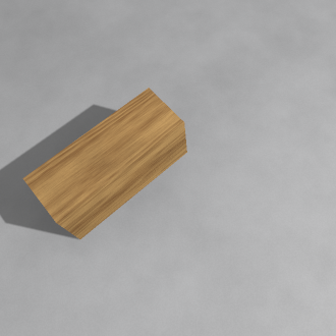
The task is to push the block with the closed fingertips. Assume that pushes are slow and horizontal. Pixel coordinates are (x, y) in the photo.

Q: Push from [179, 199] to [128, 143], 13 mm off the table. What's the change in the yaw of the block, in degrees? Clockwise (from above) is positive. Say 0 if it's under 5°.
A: -39
